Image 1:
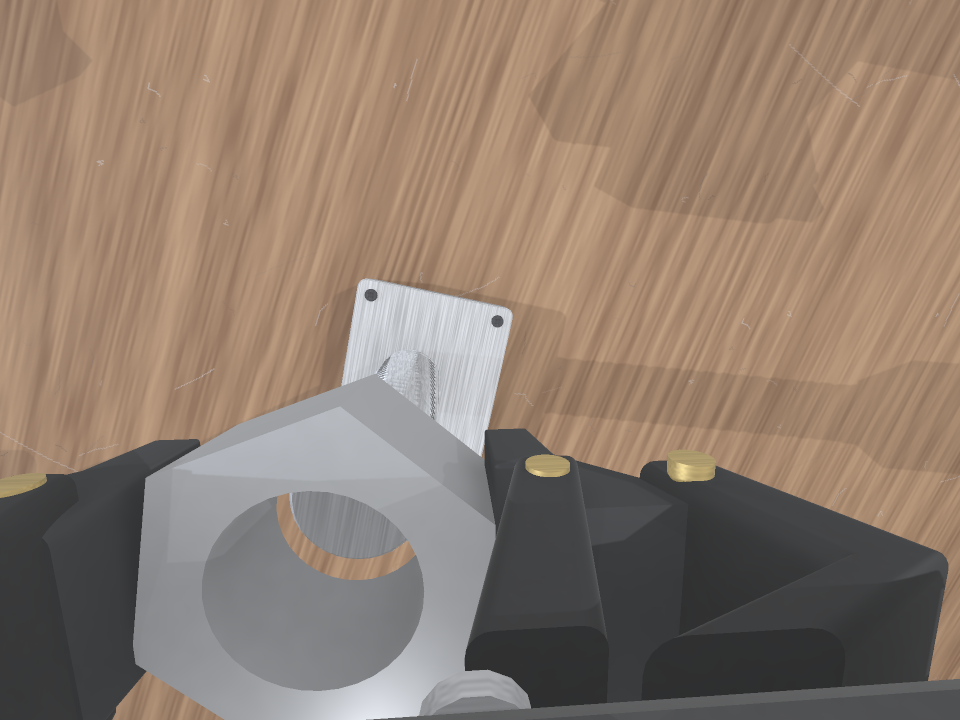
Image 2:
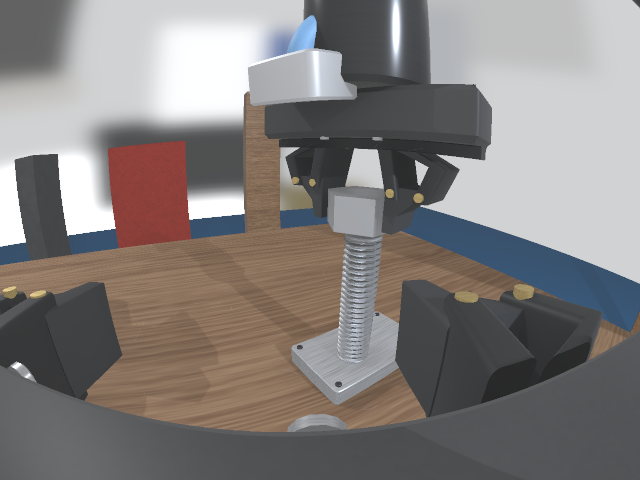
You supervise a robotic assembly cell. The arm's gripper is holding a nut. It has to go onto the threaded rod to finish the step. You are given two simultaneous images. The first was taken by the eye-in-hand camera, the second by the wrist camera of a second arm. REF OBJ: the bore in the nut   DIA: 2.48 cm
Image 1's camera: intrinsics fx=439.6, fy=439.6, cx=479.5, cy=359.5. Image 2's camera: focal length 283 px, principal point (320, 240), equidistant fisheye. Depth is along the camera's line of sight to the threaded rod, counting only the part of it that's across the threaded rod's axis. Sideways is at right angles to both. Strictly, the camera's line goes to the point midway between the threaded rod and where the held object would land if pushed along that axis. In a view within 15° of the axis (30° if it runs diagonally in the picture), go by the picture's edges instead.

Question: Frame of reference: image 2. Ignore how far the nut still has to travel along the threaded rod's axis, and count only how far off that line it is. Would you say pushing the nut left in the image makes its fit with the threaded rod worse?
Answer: Yes
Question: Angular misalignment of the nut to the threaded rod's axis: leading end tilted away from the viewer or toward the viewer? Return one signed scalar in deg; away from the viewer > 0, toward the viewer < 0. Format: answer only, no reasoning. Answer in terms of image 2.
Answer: +2
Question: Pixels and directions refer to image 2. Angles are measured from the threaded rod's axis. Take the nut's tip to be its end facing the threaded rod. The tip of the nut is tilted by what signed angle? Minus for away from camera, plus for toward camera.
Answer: -2°
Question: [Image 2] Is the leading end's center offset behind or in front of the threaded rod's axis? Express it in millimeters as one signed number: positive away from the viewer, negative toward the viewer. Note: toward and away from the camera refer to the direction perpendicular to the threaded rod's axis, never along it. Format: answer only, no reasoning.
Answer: -0.5
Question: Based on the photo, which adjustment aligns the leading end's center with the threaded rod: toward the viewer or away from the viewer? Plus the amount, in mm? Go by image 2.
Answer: away, 0.5 mm
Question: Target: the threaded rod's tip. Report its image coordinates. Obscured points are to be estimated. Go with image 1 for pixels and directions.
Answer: (357, 500)
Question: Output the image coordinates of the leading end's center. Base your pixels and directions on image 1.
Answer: (356, 508)
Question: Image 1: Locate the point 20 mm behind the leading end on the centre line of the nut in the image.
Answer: (315, 592)
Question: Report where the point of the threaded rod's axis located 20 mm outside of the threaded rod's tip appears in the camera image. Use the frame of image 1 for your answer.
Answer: (323, 578)
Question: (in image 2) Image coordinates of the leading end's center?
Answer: (361, 225)
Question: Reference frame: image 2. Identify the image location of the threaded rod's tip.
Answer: (363, 233)
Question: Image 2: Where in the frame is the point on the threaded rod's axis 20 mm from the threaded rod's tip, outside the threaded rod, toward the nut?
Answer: (366, 201)
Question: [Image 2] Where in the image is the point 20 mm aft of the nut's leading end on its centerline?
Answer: (363, 192)
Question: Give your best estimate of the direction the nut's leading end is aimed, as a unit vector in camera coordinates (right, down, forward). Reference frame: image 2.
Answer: [-0.01, 0.94, 0.34]
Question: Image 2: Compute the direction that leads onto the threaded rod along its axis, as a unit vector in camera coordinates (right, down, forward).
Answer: [-0.03, 0.95, 0.31]
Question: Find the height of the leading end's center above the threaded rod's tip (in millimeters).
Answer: 5.1 mm
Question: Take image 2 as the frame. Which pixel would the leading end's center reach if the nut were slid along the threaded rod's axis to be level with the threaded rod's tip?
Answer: (361, 233)
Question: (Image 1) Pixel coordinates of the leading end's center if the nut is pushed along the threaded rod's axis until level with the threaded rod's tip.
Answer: (362, 493)
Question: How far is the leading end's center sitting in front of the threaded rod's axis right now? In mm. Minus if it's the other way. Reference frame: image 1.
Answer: +1.6
